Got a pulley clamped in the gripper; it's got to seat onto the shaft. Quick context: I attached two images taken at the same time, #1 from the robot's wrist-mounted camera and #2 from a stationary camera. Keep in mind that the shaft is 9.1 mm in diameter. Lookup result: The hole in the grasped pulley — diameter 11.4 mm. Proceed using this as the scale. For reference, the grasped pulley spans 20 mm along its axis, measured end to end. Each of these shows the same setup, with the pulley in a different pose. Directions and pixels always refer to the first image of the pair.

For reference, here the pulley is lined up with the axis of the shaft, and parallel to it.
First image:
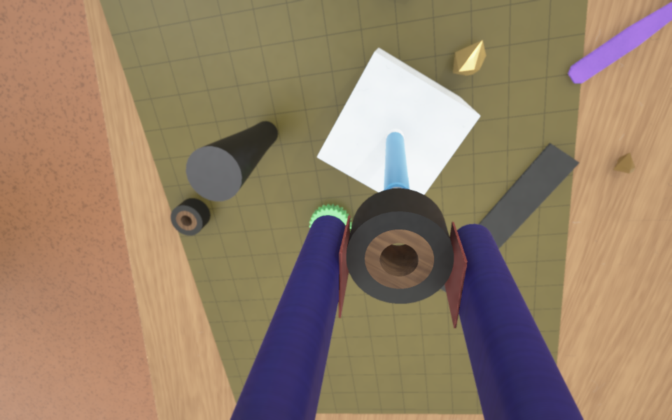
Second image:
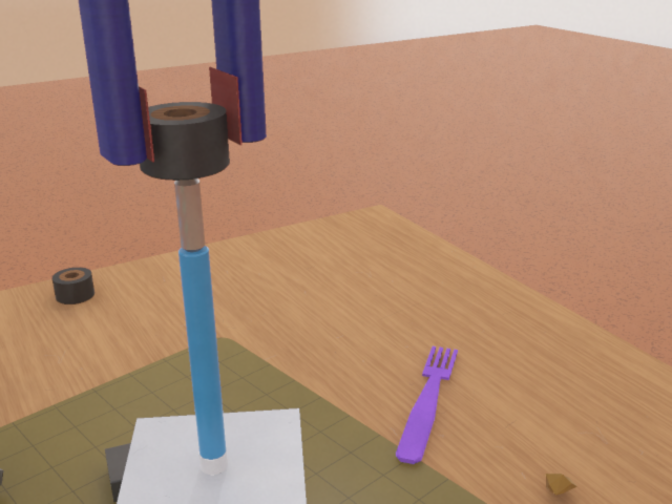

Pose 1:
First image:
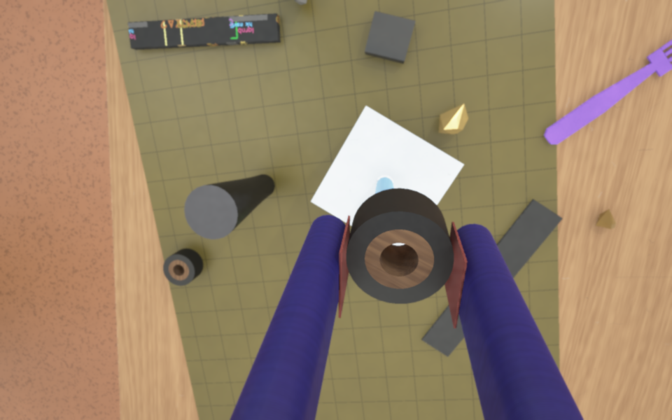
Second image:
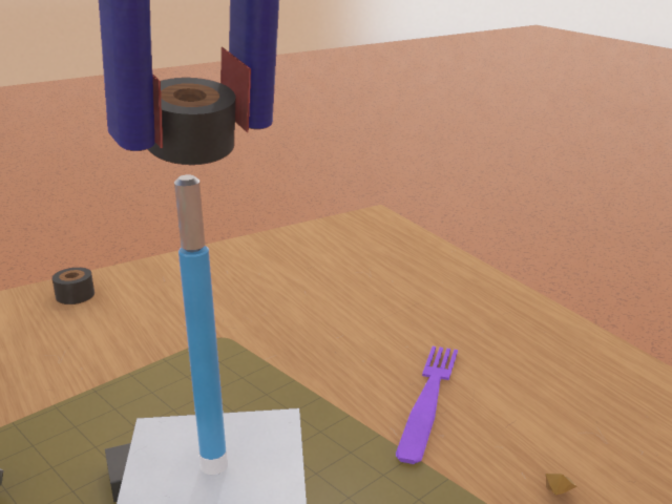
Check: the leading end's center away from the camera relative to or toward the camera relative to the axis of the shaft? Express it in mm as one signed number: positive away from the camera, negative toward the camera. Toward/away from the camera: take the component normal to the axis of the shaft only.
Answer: -5
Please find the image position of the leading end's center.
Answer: [398, 230]
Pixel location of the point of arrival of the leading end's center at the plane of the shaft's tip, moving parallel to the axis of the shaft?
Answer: [397, 223]

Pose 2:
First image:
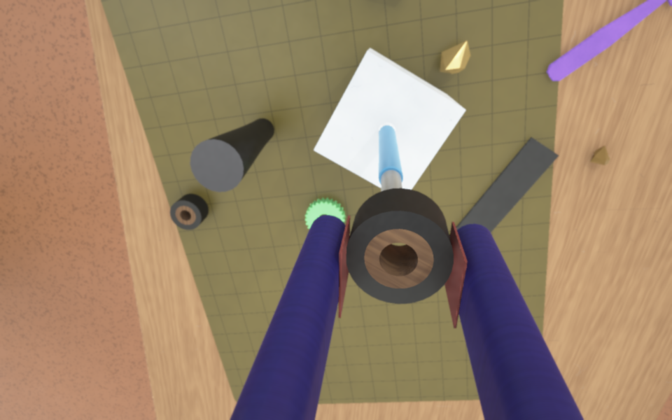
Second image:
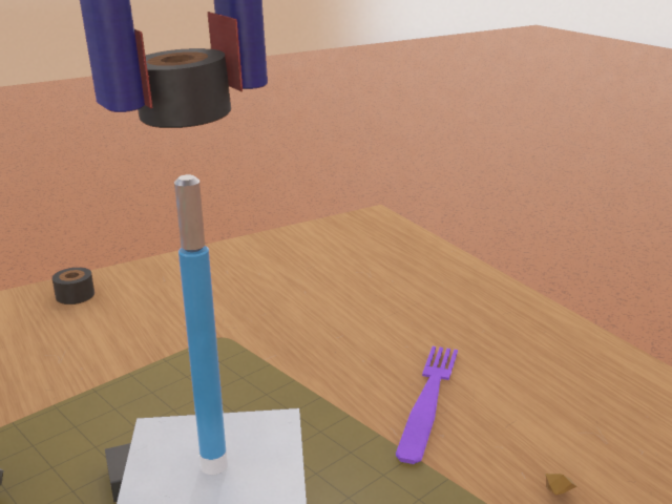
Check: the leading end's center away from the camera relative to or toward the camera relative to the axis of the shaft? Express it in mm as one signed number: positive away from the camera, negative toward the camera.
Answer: +2
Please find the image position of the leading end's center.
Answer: [399, 230]
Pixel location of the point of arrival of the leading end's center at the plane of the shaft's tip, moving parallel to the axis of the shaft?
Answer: [396, 205]

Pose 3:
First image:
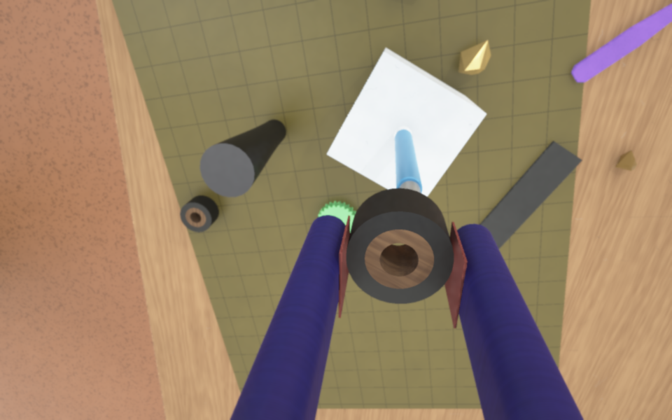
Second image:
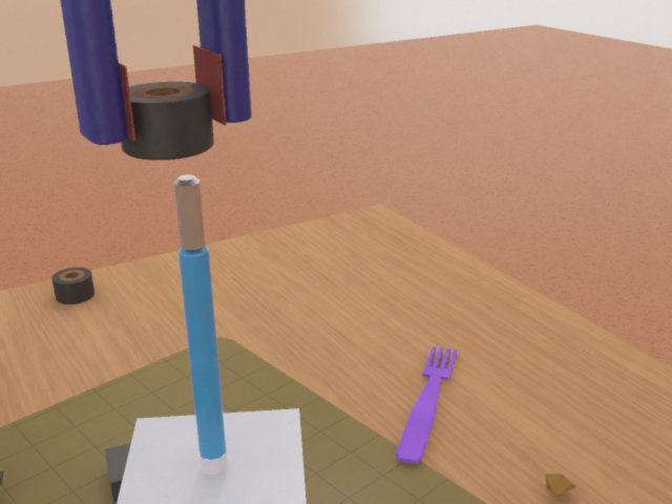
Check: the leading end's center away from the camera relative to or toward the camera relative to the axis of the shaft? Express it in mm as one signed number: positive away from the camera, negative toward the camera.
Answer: -1
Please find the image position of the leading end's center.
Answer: [398, 230]
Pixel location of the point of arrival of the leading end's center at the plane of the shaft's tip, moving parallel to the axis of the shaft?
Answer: [397, 215]

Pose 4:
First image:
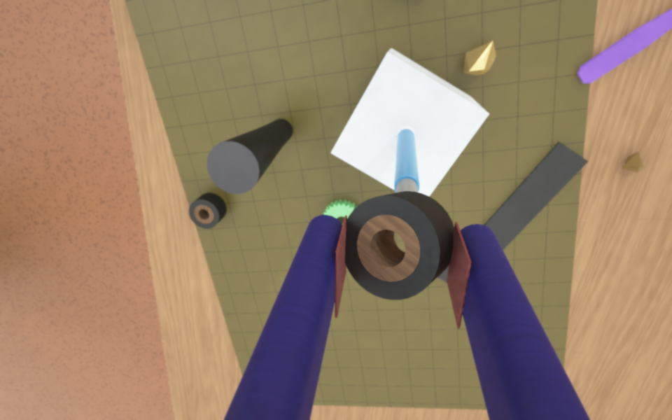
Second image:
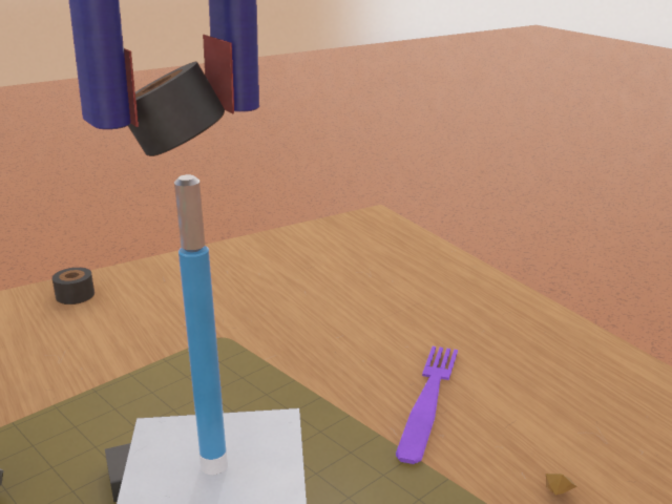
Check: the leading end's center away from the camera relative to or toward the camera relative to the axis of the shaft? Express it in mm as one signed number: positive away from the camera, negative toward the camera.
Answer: +2
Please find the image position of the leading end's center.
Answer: [409, 237]
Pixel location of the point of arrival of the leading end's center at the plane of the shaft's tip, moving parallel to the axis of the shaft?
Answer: [409, 217]
